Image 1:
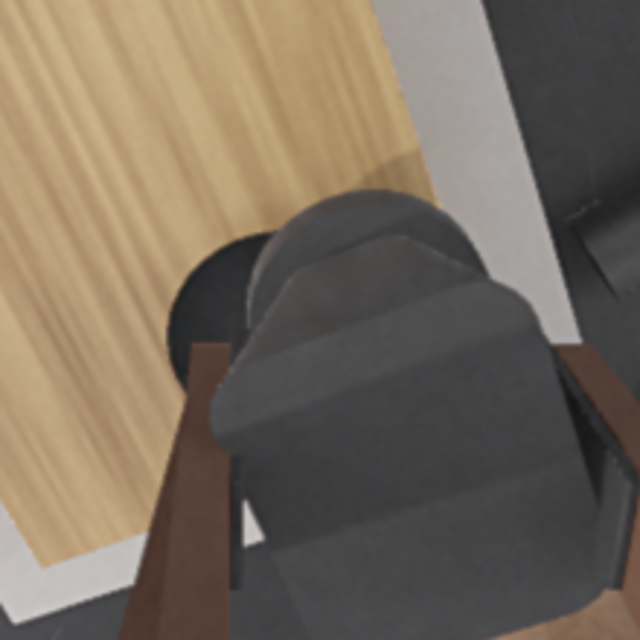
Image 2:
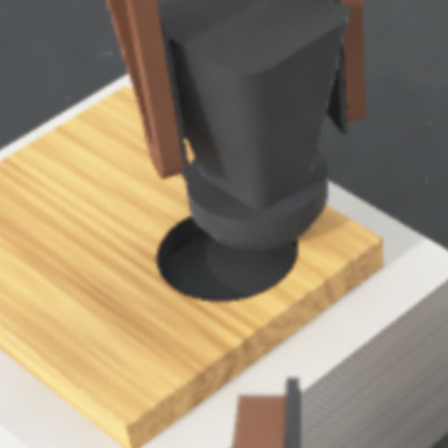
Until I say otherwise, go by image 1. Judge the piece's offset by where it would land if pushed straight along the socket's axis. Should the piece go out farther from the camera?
Yes

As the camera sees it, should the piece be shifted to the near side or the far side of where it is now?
the far side

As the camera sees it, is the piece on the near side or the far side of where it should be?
the near side

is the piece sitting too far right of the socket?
yes

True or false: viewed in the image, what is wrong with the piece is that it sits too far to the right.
True
